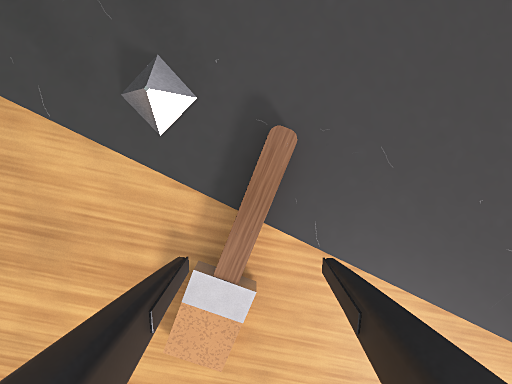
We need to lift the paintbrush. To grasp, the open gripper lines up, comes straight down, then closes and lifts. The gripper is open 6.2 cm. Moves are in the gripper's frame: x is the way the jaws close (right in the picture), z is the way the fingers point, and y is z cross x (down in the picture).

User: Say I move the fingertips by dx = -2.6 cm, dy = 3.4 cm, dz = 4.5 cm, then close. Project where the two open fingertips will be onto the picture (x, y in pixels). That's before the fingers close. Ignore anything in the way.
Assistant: (174, 276) and (263, 277)

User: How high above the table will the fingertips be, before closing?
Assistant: 0.9 cm

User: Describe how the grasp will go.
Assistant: It's held firmly, and lifts cleanly.

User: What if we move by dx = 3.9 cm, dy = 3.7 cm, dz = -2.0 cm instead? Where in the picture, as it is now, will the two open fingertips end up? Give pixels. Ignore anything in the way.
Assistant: (273, 375) and (427, 376)

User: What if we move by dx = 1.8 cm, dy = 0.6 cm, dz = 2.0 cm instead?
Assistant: (231, 256) and (342, 257)
